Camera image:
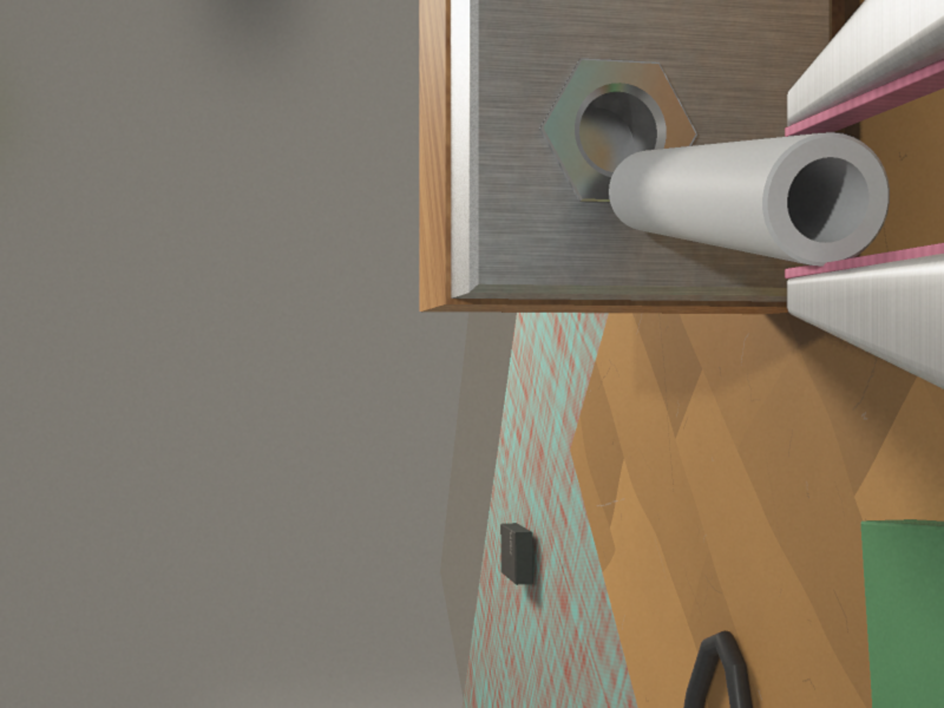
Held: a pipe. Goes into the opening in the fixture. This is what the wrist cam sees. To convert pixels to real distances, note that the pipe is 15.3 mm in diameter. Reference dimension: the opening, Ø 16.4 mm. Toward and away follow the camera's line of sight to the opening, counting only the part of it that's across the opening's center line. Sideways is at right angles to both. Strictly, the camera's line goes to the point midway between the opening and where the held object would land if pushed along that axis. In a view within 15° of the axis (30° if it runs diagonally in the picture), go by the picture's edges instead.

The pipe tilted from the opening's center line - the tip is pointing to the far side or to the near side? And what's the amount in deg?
9 deg to the far side
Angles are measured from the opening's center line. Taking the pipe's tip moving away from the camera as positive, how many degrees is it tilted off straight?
9°
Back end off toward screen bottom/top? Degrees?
Toward screen bottom, 6°
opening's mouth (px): [620, 130]
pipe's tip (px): [648, 190]
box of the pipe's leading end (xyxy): [609, 150, 686, 230]
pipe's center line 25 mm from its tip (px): [685, 192]
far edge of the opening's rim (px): [654, 112]
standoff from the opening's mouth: 9 mm
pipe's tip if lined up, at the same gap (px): [636, 120]
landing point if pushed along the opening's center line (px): [631, 198]
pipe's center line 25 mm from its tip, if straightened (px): [699, 168]
